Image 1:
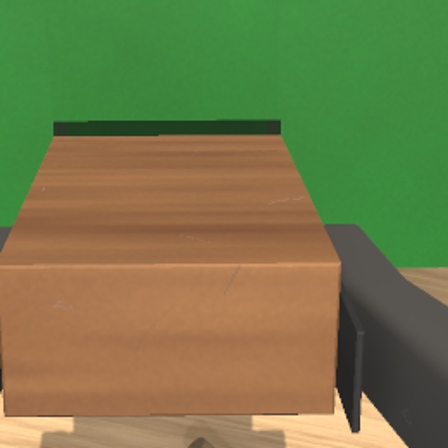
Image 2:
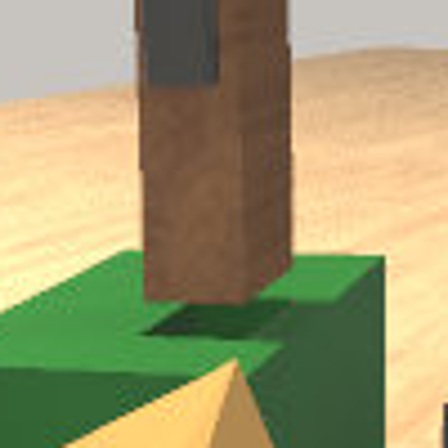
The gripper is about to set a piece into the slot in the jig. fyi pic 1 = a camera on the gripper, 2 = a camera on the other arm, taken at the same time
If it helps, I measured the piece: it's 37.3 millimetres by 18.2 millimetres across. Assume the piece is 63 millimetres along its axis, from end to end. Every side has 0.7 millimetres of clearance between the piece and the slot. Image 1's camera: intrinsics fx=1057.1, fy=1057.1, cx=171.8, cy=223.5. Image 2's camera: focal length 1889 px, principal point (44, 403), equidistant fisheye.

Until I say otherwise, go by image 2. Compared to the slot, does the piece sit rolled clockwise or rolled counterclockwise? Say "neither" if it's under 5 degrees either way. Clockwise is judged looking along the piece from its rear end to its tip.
neither

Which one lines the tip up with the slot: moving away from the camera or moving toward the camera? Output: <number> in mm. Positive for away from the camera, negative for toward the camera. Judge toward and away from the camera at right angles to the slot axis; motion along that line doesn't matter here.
0.1
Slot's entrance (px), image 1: (167, 176)
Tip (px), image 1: (167, 188)
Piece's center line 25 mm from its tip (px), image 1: (168, 234)
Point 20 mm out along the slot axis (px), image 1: (167, 209)
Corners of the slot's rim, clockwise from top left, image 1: (53, 121), (280, 119), (277, 229), (57, 230)
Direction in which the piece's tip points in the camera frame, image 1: [-0.01, -0.30, 0.95]
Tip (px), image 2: (222, 284)
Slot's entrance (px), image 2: (219, 316)
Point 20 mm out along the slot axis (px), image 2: (217, 208)
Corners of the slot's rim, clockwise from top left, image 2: (137, 336), (198, 295), (295, 299), (244, 340)
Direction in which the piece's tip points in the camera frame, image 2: [0.04, 0.97, 0.24]
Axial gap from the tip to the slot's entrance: 6.0 mm
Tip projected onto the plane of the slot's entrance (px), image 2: (222, 316)
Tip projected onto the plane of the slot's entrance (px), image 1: (167, 179)

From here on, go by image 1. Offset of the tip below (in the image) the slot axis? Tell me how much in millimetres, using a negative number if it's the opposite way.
0.5
